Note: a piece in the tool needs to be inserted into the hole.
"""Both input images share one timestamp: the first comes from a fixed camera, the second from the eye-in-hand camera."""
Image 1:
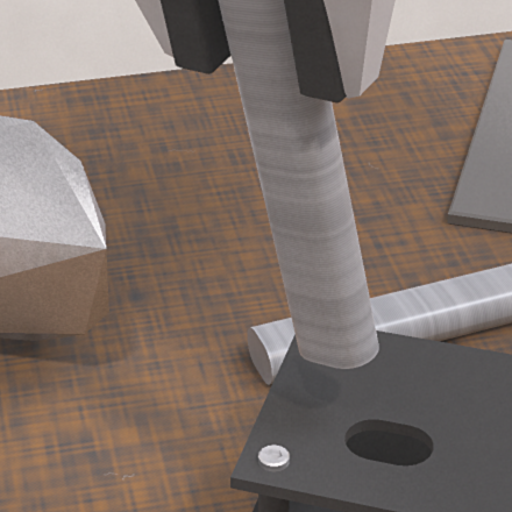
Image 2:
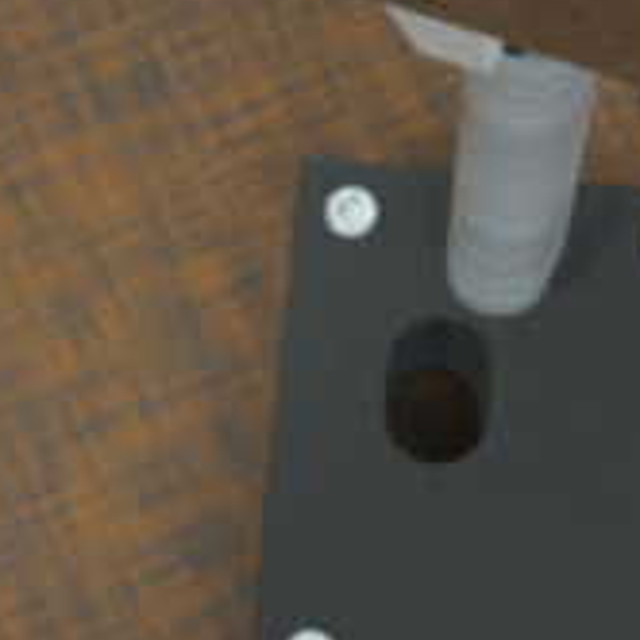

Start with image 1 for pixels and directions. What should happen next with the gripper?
Tilt the piece's upper end 11° right, pivoting on its bottom. Turn it 18° counterclockwise, as seen from its upper end. Move the piece 8.8 mm right and 6.8 mm towards the camera. Then guide it straight in.
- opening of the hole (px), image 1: [389, 442]
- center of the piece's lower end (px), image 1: [338, 348]
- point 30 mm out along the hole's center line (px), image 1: [398, 291]
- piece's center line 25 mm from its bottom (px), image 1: [310, 216]
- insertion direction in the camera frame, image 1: [0.02, 0.79, 0.61]
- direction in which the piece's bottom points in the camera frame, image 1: [0.21, 0.80, 0.56]
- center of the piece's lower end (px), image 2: [507, 249]
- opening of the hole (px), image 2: [438, 389]
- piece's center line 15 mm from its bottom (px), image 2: [519, 161]
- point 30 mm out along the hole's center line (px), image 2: [453, 298]
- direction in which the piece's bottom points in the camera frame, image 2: [-0.10, 0.46, 0.88]
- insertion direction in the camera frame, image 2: [-0.10, 0.27, 0.96]
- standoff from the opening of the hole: 13.3 mm
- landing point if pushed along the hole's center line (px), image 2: [497, 292]
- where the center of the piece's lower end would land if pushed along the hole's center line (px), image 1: [336, 411]
